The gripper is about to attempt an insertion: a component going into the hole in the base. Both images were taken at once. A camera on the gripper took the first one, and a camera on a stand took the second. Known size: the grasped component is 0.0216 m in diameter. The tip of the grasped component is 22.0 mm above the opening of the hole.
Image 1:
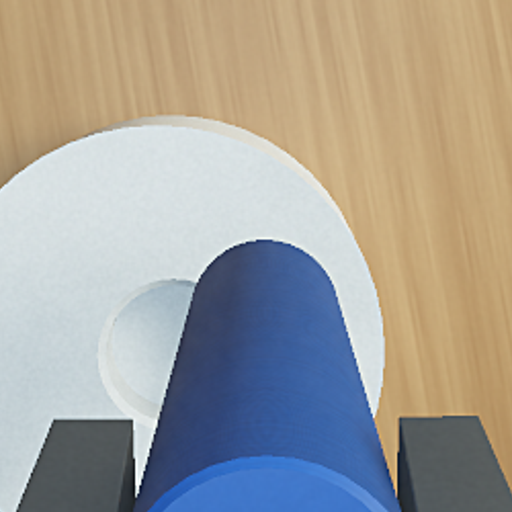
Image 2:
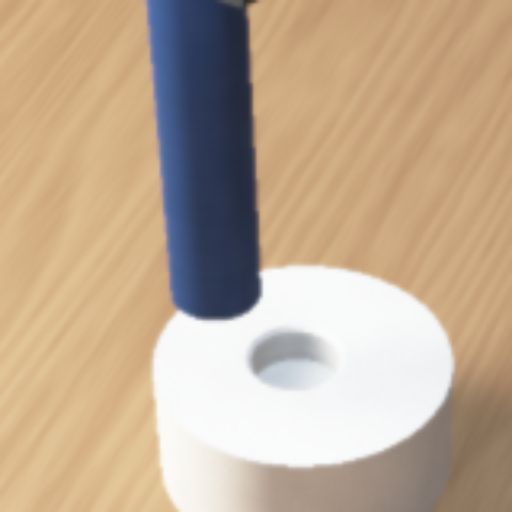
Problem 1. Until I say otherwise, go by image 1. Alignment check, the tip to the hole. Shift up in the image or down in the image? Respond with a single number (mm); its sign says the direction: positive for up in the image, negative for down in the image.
-10.9
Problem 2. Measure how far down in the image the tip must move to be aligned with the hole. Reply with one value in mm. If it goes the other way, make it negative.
10.9
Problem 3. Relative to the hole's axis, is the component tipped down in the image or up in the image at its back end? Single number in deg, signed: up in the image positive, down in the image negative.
0
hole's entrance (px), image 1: (174, 355)
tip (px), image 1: (264, 314)
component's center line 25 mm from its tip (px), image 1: (265, 351)
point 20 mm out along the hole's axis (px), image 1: (165, 385)
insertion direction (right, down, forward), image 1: [0.01, -0.01, 1.00]
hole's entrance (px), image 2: (295, 357)
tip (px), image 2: (216, 292)
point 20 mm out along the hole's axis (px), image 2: (293, 293)
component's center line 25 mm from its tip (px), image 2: (210, 207)
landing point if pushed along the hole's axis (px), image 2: (221, 362)
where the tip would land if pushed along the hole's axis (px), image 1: (264, 287)
